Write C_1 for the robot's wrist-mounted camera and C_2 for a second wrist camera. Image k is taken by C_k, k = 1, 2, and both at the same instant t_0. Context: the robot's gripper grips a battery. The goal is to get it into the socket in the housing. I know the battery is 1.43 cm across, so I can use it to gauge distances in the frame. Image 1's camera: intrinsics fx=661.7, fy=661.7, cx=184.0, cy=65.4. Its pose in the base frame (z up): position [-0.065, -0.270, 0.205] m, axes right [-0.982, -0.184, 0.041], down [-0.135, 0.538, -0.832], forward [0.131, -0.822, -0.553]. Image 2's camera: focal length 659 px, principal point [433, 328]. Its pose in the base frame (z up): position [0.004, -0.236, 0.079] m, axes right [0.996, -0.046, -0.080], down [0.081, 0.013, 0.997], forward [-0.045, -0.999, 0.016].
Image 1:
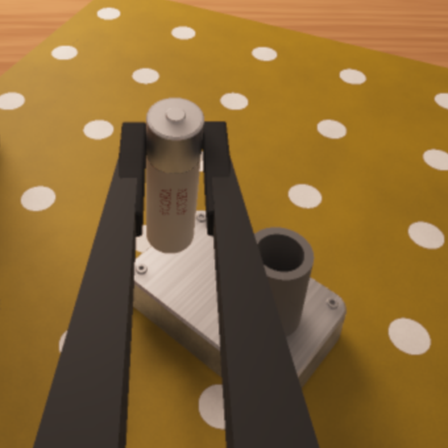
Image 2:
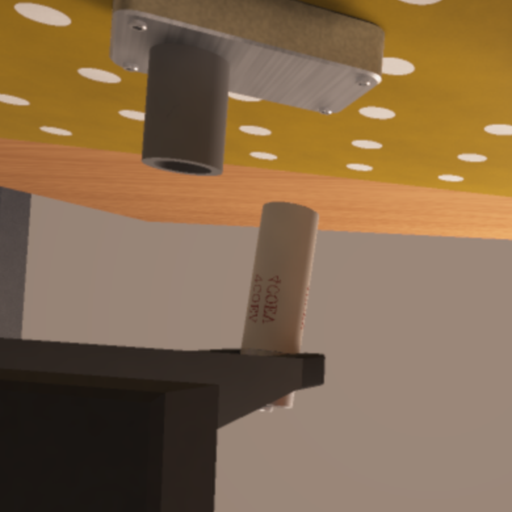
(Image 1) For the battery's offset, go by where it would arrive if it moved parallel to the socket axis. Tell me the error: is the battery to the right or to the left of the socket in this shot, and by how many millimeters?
To the left, 34 millimeters
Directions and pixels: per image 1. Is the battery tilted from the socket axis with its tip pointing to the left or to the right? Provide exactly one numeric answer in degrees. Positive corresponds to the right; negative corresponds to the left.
-1
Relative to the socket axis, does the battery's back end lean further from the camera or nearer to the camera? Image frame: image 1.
Nearer
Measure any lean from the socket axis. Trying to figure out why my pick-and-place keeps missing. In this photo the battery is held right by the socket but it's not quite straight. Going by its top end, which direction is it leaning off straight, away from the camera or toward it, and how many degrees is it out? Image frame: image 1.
Toward the camera, 8°
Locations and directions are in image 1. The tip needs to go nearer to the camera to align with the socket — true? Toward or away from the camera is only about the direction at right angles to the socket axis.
No
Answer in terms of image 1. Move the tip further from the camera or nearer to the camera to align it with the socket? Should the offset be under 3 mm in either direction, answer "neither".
Further
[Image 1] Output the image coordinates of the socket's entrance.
[280, 252]
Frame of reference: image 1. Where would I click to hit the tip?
[170, 233]
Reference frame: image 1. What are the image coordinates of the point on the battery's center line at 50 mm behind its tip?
[175, 117]
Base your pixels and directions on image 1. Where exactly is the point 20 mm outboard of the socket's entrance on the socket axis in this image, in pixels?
[288, 206]
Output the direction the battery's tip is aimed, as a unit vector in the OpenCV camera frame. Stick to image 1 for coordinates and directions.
[-0.04, 0.74, 0.67]
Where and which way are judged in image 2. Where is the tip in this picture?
[291, 209]
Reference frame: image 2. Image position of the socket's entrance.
[182, 167]
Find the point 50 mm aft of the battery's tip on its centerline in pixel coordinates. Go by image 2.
[262, 405]
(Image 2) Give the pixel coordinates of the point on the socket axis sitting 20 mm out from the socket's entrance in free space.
[177, 240]
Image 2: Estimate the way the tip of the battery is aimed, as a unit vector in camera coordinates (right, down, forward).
[0.11, -0.99, 0.13]
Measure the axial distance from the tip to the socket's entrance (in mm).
11 mm
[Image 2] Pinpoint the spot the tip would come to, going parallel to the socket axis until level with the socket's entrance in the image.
[294, 167]
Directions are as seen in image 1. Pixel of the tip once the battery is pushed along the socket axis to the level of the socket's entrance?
[169, 257]
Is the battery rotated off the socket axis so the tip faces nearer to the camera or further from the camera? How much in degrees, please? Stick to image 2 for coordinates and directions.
Further, 7 degrees
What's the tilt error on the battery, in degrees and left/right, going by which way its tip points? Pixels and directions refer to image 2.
4° right
